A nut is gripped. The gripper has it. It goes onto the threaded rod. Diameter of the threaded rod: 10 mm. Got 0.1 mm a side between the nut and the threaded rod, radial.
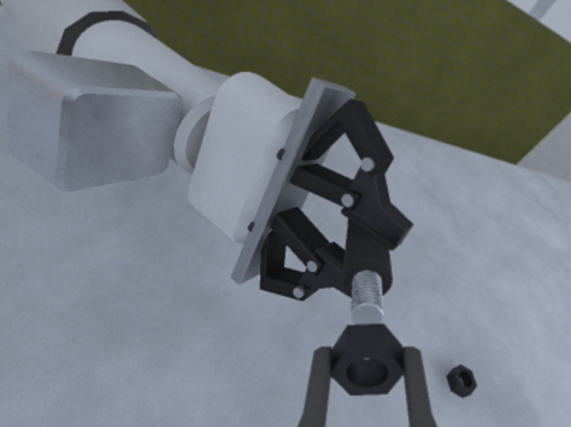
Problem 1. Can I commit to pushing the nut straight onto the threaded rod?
Yes. It's lined up and straight, so guide it straight on.

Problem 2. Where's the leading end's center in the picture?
(367, 345)

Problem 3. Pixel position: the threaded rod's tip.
(367, 316)

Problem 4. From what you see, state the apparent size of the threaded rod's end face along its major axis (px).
33

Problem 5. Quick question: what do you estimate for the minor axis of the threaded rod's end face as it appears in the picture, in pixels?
25

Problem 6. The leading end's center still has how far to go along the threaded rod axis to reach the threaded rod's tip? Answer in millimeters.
11 mm

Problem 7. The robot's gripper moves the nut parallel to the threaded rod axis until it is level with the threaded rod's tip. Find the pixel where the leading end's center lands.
(367, 316)

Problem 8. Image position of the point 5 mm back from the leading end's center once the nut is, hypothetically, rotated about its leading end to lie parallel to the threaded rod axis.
(367, 361)
